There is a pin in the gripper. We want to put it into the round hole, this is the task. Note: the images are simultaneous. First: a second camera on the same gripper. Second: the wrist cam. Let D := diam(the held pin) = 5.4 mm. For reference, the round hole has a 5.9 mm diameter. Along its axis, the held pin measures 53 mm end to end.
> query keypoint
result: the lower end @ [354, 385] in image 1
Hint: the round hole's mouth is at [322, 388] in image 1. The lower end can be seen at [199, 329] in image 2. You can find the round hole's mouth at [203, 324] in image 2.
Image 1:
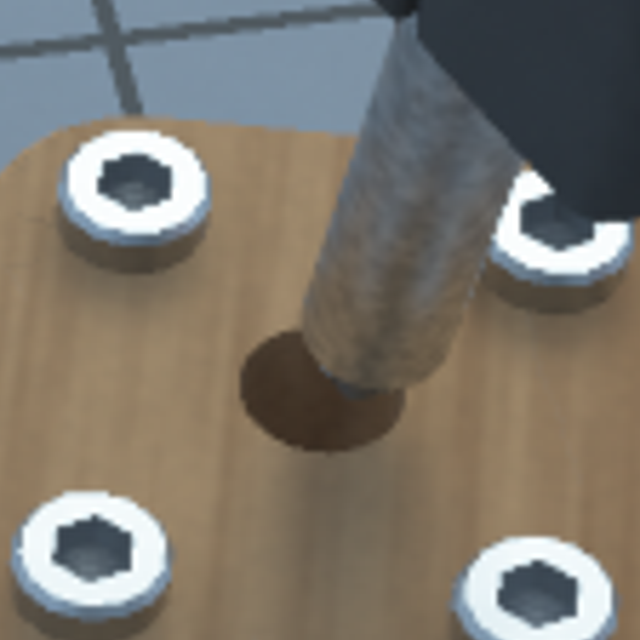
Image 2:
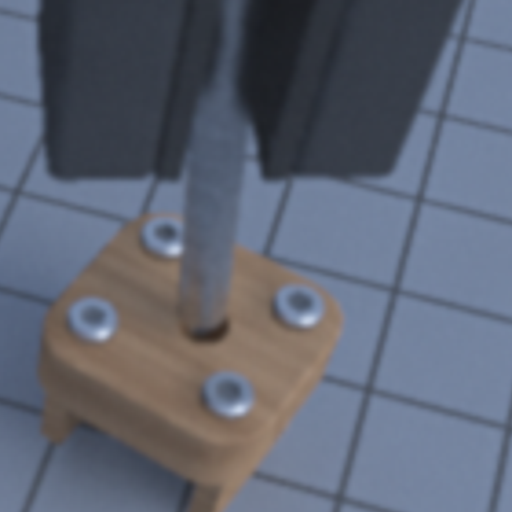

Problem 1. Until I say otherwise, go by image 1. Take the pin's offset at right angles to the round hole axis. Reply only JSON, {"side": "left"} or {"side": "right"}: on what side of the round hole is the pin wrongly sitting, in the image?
{"side": "right"}

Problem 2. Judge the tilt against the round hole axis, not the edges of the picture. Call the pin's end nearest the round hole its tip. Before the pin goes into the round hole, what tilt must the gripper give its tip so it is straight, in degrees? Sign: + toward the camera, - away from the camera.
+5°

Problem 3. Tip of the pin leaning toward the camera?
No

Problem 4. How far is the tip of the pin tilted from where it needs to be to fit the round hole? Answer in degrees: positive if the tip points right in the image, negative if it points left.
-6°

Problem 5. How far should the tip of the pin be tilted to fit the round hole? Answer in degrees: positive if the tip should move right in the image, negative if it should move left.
+6°
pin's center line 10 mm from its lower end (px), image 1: [425, 192]
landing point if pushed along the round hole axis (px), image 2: [199, 330]
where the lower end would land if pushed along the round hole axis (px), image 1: [353, 390]

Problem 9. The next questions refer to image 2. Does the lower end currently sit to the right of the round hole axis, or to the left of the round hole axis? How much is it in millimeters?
0.3 mm left

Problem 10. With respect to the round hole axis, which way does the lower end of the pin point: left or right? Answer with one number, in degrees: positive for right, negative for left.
7

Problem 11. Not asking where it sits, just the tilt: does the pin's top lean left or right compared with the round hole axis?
left
